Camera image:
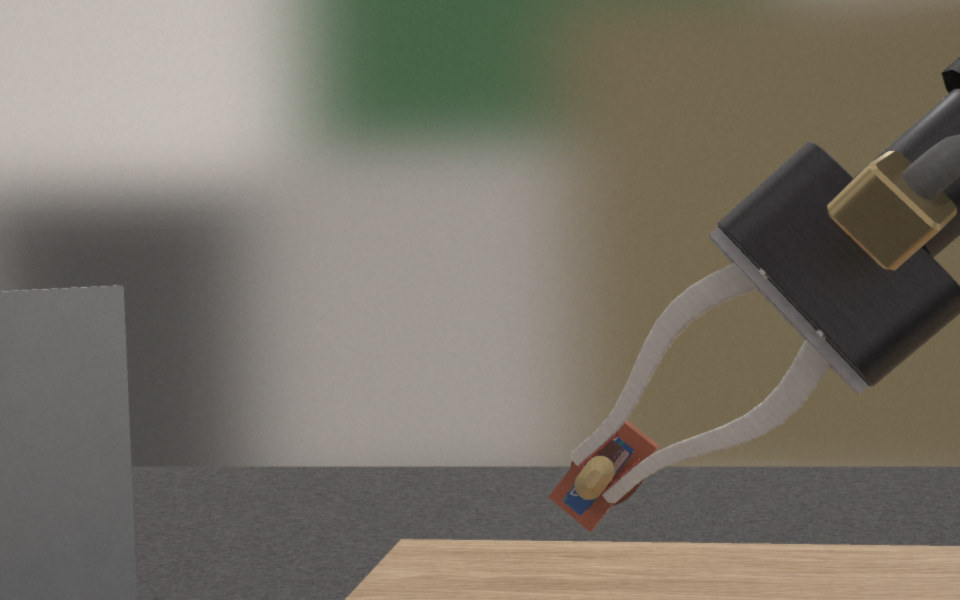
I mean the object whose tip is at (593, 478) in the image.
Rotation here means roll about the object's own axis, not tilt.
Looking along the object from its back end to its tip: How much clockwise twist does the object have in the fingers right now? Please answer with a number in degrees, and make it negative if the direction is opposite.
11

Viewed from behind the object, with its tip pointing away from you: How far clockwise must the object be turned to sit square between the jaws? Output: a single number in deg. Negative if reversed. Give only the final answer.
-11

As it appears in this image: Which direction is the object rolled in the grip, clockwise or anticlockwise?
anticlockwise

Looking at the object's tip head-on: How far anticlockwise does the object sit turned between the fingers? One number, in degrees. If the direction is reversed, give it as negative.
11
